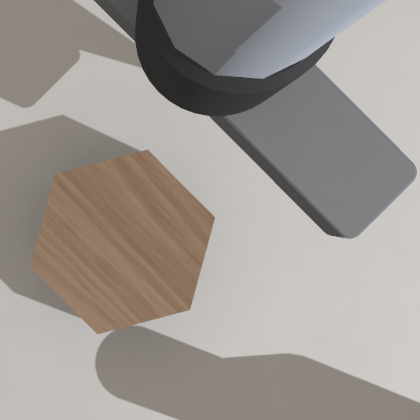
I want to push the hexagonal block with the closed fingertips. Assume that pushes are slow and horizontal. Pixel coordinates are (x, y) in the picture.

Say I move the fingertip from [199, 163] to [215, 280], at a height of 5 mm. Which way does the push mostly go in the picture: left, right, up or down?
down

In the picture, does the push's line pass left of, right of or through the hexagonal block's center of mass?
Right of it

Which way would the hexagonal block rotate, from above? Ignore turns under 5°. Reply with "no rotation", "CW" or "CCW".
CW
